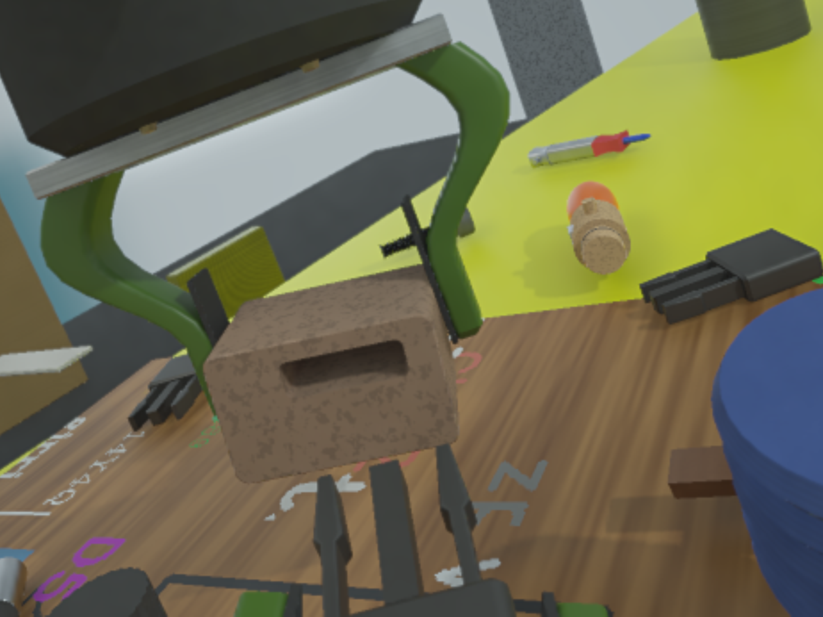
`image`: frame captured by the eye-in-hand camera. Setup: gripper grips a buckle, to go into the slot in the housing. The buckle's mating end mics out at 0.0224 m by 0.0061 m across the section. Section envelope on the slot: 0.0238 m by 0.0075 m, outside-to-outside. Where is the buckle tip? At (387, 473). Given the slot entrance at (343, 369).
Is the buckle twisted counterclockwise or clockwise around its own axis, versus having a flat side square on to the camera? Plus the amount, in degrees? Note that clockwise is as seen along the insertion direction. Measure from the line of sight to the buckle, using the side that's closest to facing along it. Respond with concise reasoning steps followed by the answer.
Across its leading end, its midline runs from (322, 491) to (453, 456)
Square to the camera, that would run from (320, 484) to (454, 463)
So it's rolled about 8° counterclockwise
Final answer: 8 degrees counterclockwise
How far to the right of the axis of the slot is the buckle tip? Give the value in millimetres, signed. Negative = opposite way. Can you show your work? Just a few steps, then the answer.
Leading end at (387, 473), slot at (343, 369)
Gap along the axis ≈ 30.7 mm
Pushed straight in, it lands at (396, 381)
Its miss has a component of 54.2 px right
Scale that way ≈ 5.39 px/mm
Offset = 54.2 / 5.39 = 10.1 mm
Final answer: 10.1
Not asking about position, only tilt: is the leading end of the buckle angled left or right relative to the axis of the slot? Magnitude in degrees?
12 degrees left
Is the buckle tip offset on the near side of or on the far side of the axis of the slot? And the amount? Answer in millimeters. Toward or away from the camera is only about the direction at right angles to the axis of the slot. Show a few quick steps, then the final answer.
Leading end at (387, 473), slot at (343, 369)
Gap along the axis ≈ 30.7 mm
Pushed straight in, it lands at (396, 381)
Its miss has a component of 2.5 px to the far side
Scale that way ≈ 4.98 px/mm
Offset = 2.5 / 4.98 = 0.5 mm
Final answer: 0.5 mm to the far side
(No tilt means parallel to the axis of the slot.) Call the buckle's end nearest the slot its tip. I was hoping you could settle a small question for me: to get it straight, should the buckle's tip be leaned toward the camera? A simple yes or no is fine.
No
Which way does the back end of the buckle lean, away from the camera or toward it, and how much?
Away from the camera, 15 degrees.
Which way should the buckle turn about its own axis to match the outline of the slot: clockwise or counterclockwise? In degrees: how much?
1 degree clockwise
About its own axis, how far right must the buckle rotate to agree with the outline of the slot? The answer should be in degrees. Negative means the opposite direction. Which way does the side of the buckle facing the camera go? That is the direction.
1
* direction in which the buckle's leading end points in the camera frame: [-0.12, -0.49, 0.86]
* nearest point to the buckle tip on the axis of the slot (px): (321, 459)
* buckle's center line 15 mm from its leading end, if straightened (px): (381, 538)
